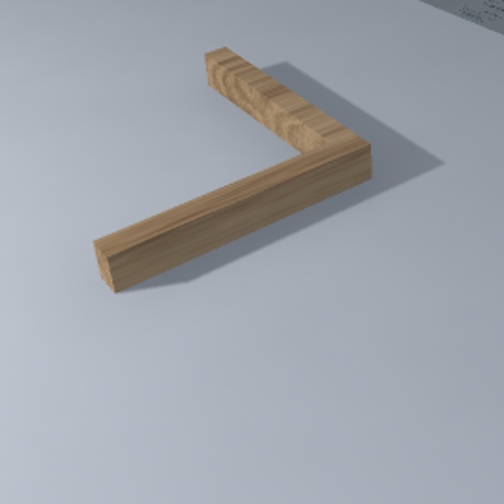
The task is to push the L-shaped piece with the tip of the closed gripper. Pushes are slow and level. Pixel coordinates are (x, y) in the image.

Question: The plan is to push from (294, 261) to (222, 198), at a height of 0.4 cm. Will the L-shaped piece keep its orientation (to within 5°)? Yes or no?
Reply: No
